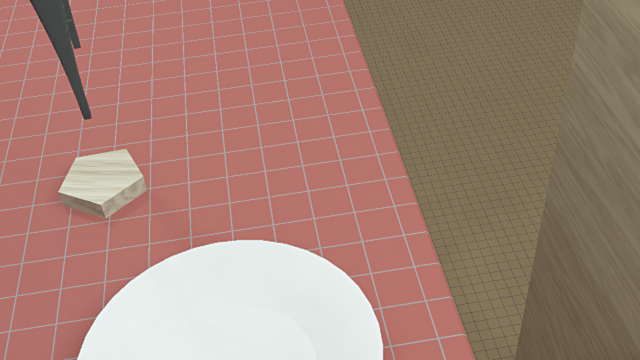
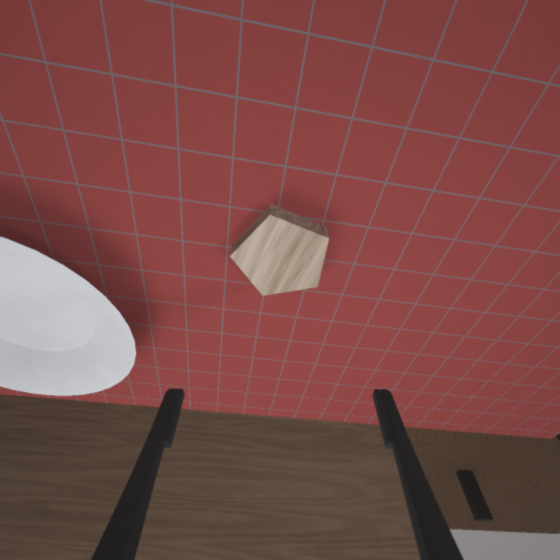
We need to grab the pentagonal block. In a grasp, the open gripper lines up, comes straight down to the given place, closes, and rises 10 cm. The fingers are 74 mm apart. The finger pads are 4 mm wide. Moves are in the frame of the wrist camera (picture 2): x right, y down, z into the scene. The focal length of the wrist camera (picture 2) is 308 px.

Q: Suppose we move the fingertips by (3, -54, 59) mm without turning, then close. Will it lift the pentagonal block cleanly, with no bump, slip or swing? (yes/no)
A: yes

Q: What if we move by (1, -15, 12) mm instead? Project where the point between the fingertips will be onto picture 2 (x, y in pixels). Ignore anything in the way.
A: (281, 347)

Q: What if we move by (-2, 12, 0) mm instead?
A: (274, 420)

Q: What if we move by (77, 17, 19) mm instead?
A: (449, 413)

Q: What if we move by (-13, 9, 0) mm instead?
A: (244, 414)

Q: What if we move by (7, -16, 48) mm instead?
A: (292, 331)

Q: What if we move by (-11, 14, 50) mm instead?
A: (259, 383)

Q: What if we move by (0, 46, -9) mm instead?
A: (278, 526)
